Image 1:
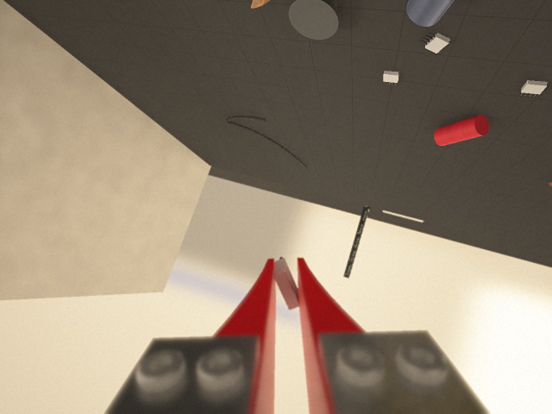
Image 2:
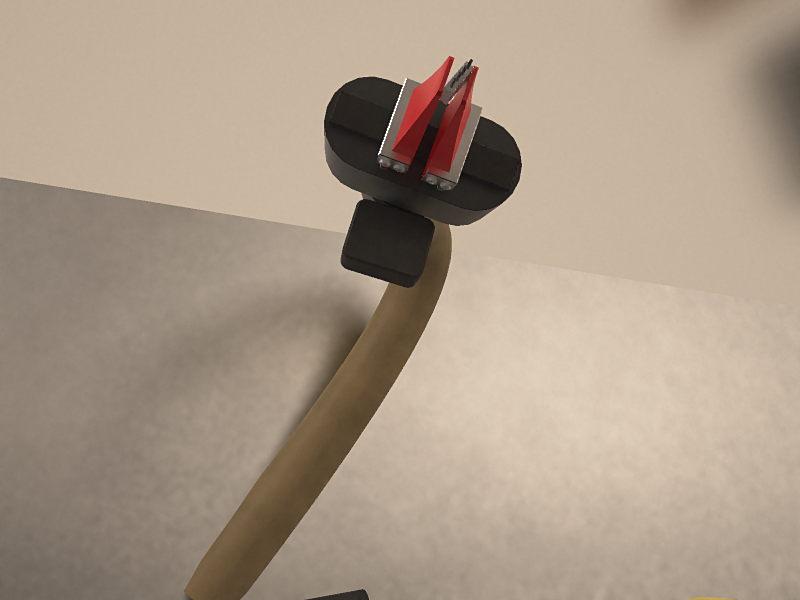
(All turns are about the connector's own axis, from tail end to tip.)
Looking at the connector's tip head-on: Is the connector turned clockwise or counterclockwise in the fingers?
clockwise
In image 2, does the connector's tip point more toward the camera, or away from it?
toward
